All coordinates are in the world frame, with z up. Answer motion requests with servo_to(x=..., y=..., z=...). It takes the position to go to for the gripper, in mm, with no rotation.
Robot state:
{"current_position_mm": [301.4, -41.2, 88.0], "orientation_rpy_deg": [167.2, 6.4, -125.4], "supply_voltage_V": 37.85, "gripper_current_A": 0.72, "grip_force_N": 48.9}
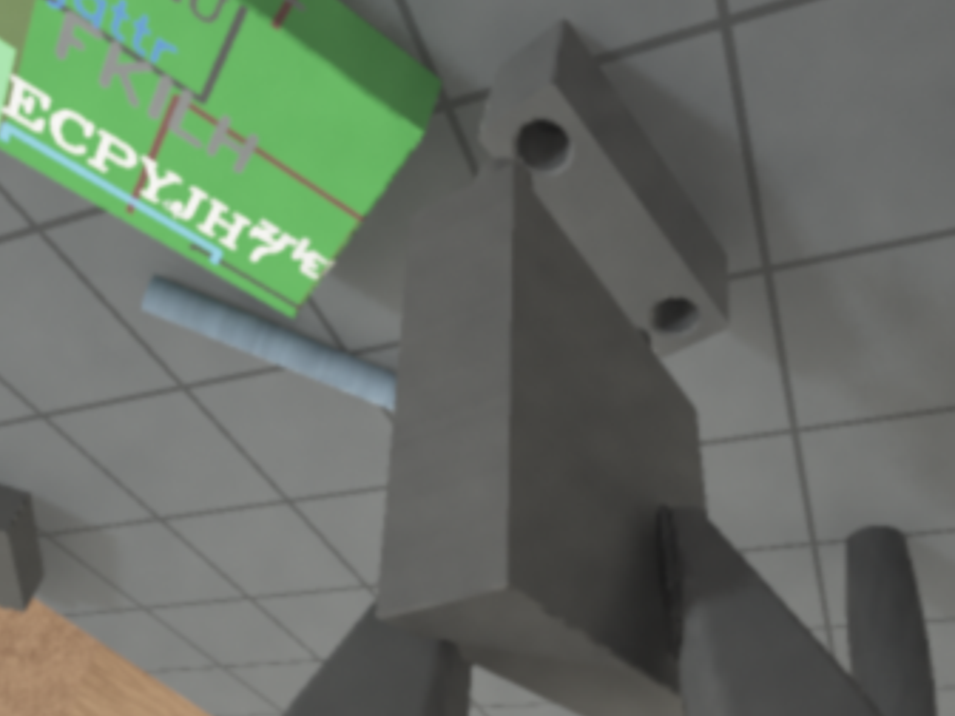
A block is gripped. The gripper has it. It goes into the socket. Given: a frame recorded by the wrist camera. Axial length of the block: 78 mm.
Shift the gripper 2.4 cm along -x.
servo_to(x=277.4, y=-41.2, z=88.0)
